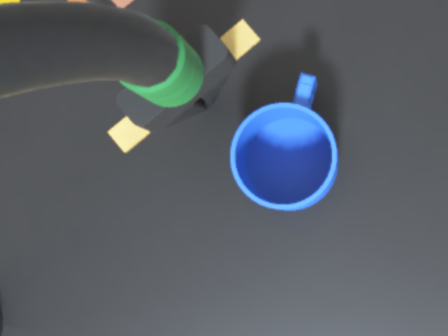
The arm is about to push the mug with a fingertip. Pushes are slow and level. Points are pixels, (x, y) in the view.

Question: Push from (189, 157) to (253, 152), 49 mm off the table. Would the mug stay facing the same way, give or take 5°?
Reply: Yes.
